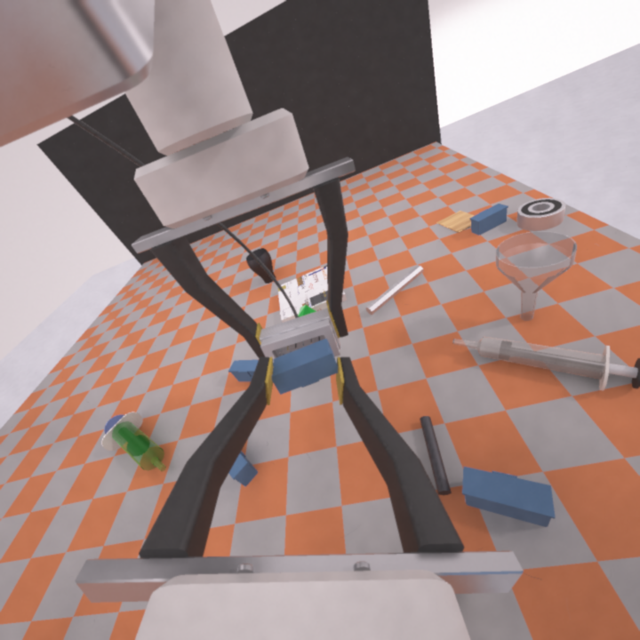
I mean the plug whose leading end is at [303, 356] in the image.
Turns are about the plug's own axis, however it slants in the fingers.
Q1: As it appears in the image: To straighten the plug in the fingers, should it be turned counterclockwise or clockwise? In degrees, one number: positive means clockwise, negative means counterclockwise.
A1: 23

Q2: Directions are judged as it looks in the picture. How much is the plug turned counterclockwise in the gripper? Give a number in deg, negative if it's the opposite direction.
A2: 23

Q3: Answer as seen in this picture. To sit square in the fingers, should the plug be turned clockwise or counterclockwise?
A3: Clockwise
